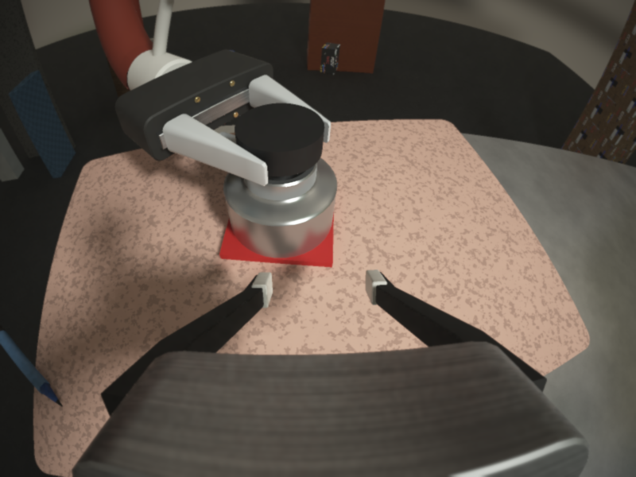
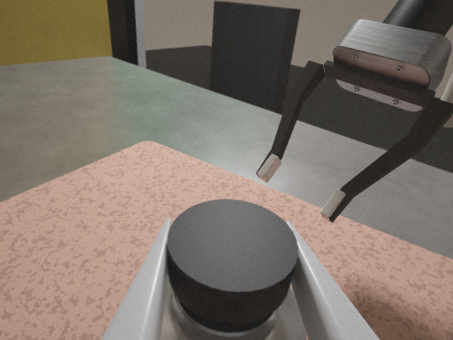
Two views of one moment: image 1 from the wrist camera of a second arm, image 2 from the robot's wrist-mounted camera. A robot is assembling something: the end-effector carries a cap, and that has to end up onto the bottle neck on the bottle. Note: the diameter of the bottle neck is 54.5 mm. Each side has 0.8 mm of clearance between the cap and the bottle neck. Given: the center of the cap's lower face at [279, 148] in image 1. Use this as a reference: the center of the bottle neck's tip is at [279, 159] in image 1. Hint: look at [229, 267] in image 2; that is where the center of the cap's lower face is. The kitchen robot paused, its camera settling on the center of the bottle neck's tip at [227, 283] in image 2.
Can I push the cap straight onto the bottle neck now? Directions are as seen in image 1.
Yes. It's lined up and straight, so guide it straight on.
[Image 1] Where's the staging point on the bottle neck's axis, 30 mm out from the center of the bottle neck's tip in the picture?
[278, 125]
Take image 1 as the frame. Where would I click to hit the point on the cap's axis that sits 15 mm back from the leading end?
[279, 130]
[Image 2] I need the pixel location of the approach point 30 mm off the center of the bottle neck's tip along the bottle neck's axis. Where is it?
[233, 238]
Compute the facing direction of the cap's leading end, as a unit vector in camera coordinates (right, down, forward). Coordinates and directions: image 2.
[-0.07, 0.86, 0.50]
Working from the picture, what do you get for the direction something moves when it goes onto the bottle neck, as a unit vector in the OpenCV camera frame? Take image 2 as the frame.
[-0.07, 0.86, 0.50]
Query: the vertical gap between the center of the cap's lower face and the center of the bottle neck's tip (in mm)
10.5
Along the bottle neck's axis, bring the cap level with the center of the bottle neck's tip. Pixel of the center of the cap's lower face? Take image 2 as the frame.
[227, 282]
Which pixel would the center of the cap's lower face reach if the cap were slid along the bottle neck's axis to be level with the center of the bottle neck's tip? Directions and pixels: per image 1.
[280, 159]
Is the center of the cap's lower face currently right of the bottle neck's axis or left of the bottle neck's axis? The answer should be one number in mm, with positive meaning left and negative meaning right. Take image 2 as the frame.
+0.1
